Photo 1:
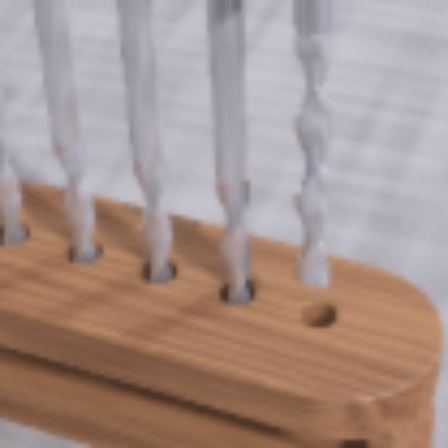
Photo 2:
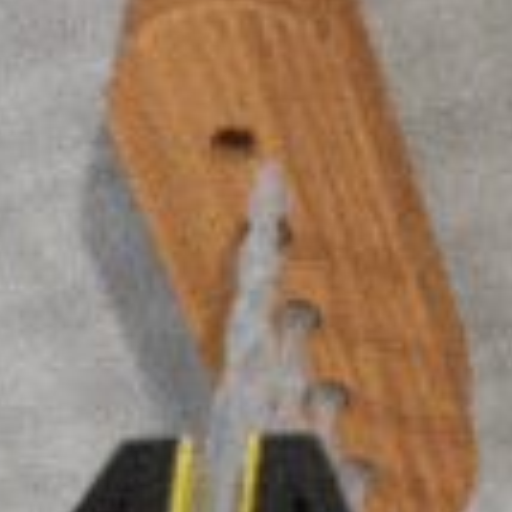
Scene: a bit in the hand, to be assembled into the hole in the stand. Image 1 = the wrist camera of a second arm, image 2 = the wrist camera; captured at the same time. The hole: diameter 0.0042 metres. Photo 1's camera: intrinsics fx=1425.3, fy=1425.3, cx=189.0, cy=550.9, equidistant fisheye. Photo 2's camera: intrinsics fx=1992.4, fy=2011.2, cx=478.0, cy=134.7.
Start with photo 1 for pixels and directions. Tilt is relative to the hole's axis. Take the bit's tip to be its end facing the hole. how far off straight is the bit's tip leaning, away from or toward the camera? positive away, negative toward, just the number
-3°

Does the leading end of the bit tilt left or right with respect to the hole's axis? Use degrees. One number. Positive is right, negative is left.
0

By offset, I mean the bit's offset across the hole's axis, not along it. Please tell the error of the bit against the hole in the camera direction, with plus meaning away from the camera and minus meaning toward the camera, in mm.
-5 mm
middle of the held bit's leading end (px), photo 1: [312, 280]
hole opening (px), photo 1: [318, 314]
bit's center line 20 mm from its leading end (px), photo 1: [313, 120]
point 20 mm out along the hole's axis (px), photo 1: [320, 172]
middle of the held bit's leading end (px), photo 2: [273, 179]
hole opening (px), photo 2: [233, 148]
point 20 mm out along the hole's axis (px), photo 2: [218, 270]
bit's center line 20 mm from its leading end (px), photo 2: [252, 317]
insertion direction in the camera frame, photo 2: [-0.04, -0.50, 0.87]
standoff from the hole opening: 0.009 m
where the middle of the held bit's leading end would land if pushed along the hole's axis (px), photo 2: [278, 127]
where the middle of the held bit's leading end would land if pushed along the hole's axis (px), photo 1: [311, 342]
